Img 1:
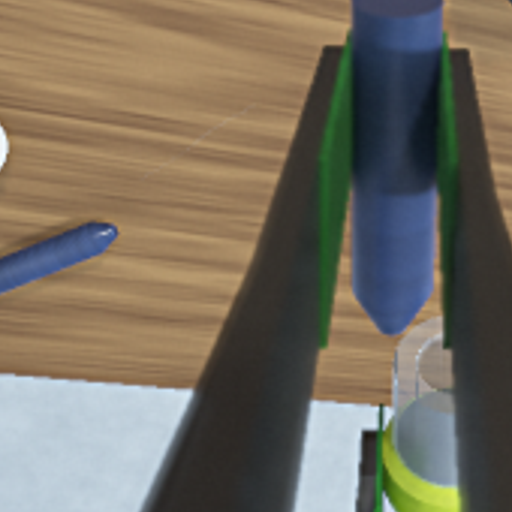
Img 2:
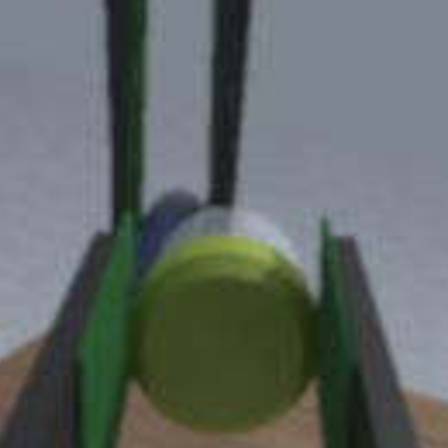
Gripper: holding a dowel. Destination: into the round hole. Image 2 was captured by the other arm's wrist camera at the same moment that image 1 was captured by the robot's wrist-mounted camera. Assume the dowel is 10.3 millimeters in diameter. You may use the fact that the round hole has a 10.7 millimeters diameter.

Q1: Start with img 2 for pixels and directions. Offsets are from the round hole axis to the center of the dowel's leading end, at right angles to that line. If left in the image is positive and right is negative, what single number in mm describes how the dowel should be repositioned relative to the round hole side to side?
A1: -8.3 mm
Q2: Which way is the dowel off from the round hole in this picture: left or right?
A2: left
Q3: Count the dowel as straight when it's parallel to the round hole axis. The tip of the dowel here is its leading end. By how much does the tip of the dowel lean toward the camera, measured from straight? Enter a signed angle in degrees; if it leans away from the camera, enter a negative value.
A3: 7°
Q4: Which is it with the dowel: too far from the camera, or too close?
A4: Too far from the camera, 3.2 mm.
